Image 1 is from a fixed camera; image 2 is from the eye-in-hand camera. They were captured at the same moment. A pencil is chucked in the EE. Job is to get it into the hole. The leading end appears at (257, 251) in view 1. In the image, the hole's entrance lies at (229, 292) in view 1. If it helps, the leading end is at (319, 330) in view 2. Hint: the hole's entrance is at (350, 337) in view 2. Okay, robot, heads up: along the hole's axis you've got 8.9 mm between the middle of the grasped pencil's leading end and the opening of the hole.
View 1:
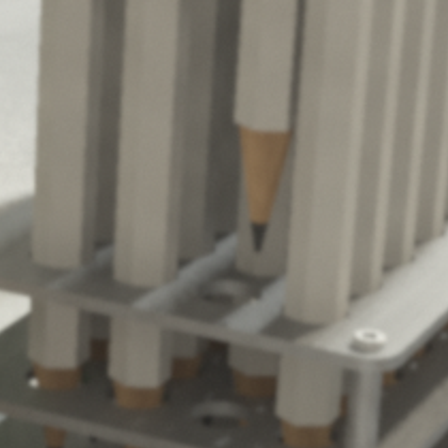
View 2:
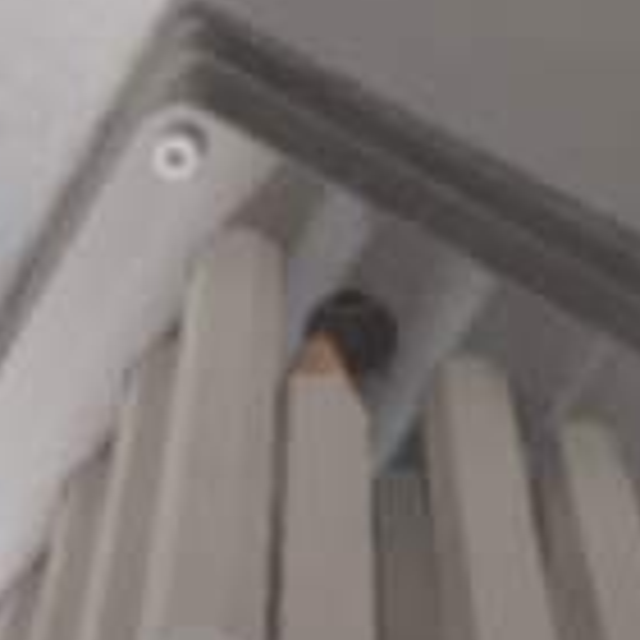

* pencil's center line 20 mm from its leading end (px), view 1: (266, 131)
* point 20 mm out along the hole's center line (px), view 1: (236, 176)
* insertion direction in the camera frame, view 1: [-0.07, 0.92, 0.39]
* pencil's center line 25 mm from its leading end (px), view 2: (317, 432)
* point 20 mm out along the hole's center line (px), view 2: (352, 409)
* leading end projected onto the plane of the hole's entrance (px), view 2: (319, 301)
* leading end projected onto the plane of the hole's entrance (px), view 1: (253, 302)
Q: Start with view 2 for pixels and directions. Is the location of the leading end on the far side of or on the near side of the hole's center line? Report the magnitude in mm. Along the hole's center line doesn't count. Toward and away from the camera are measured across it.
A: near side, 4 mm
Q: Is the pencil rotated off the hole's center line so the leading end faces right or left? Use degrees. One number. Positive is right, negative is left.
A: +1
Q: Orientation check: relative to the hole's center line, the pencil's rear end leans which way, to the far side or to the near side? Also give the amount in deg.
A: far side, 2°
